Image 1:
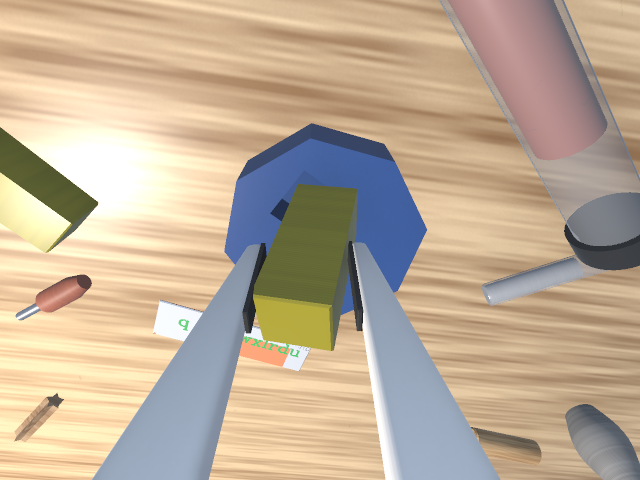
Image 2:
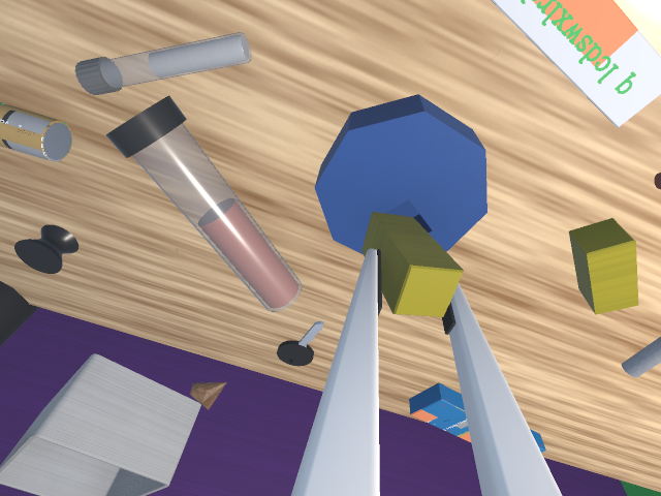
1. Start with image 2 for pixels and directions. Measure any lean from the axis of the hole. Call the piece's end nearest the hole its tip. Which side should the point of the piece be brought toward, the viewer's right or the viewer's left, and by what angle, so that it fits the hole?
The viewer's right, 16°
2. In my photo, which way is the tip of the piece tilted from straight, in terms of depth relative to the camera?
Away from the camera
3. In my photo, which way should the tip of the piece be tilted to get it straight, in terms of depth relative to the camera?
Toward the camera
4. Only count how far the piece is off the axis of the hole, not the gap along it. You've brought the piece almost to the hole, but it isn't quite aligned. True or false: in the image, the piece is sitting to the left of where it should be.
True
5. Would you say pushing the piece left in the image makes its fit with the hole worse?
Yes
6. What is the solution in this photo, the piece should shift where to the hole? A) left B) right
B
